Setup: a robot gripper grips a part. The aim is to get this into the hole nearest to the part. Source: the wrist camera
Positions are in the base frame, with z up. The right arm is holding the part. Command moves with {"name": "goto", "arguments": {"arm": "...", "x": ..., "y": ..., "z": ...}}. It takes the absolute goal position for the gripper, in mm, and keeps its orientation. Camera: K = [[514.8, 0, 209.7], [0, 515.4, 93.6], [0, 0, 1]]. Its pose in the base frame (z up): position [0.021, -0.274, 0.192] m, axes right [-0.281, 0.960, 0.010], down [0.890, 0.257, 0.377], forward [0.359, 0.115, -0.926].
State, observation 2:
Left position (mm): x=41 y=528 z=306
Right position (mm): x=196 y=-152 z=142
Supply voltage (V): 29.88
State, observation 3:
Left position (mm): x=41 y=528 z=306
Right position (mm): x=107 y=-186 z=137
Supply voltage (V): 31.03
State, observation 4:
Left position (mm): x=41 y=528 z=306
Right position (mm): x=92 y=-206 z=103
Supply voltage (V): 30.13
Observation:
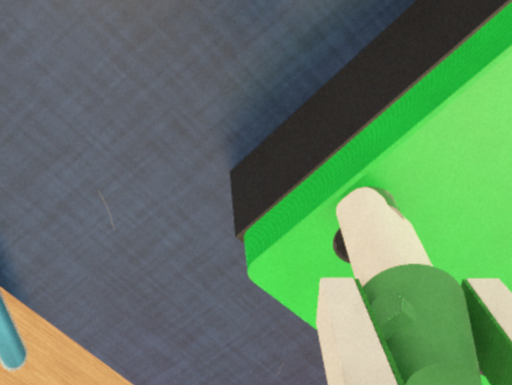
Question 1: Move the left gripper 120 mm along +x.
{"name": "goto", "arguments": {"arm": "left", "x": 161, "y": 528, "z": 306}}
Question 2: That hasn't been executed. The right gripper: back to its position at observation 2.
{"name": "goto", "arguments": {"arm": "right", "x": 196, "y": -152, "z": 142}}
